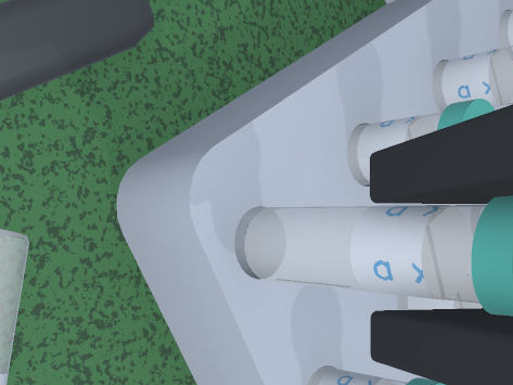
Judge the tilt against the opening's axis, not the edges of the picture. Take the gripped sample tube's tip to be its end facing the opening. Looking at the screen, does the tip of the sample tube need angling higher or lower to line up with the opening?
Lower
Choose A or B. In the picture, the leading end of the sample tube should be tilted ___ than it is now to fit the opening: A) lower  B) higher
A
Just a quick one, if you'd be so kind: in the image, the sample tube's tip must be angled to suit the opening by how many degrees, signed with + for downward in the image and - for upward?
+2°
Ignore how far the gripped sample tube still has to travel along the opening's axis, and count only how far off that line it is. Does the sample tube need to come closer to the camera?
No.
